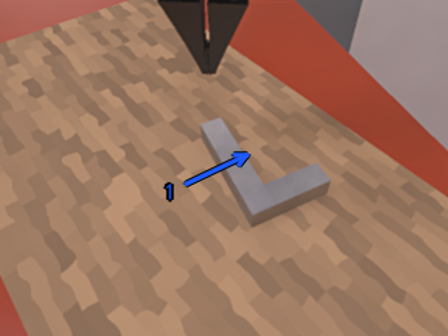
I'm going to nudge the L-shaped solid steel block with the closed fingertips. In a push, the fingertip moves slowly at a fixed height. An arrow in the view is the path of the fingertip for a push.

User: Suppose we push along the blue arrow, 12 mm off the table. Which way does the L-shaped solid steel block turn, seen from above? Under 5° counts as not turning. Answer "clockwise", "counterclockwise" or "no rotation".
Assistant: clockwise
